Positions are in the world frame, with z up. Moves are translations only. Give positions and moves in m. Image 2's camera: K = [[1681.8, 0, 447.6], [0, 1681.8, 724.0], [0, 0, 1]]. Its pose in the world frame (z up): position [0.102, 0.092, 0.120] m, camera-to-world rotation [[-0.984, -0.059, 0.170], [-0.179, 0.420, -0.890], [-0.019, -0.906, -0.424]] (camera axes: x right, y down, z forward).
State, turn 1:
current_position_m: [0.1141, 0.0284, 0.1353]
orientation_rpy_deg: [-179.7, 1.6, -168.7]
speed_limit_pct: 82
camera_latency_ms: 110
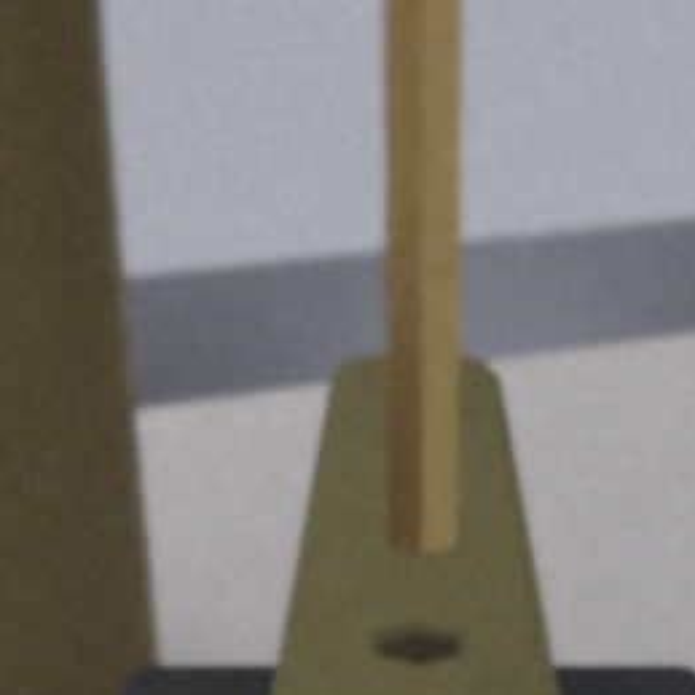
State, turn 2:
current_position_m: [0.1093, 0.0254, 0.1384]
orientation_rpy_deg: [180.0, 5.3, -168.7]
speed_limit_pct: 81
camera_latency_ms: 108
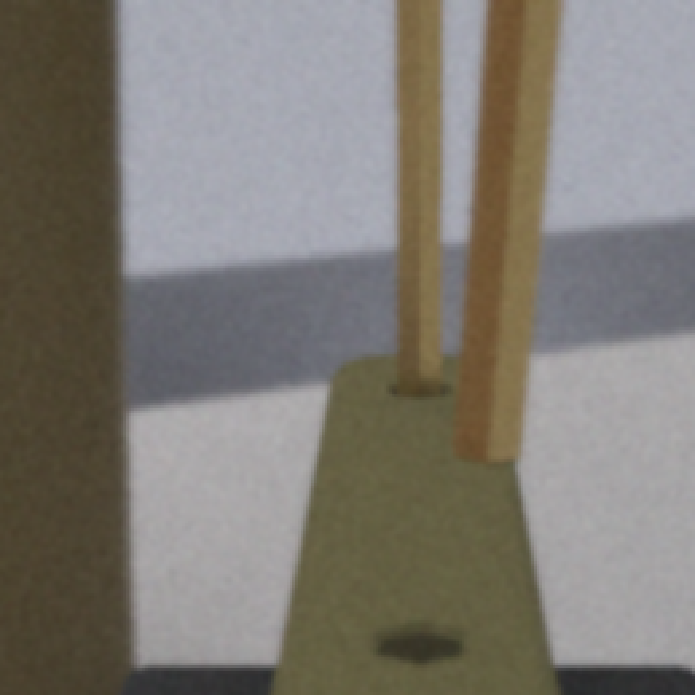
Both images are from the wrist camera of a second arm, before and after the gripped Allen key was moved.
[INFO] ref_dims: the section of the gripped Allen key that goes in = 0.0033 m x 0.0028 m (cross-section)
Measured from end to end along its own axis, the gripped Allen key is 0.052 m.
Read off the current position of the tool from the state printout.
[0.1093, 0.0254, 0.1384]
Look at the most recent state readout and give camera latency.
108 ms
